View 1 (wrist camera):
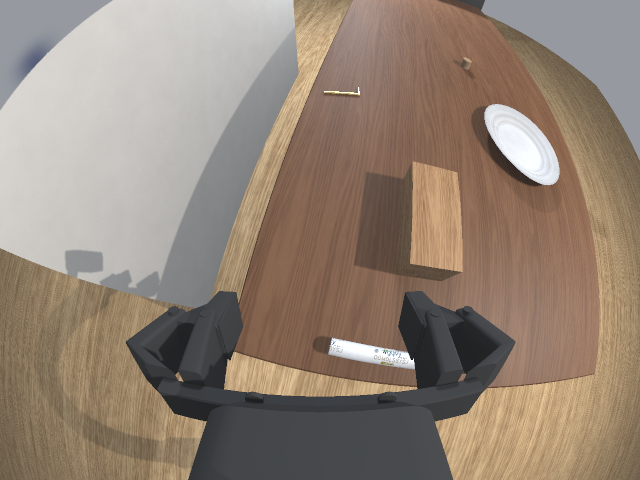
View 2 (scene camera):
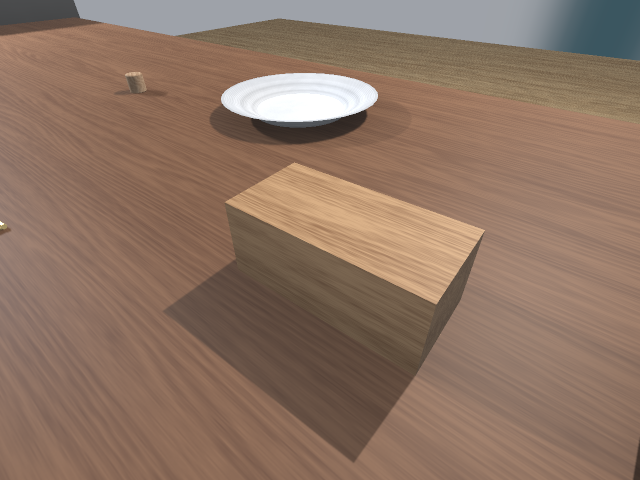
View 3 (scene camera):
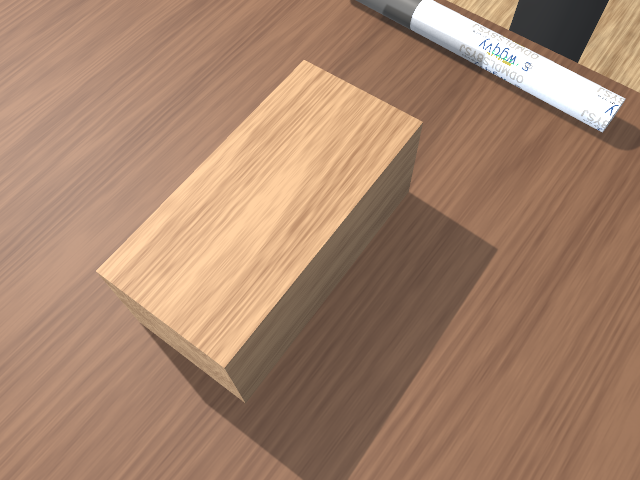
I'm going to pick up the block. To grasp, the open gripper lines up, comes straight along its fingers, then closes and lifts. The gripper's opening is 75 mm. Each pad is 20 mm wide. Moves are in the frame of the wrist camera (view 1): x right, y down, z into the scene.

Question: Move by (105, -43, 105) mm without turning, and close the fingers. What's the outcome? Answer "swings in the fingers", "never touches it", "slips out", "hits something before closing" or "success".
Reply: success
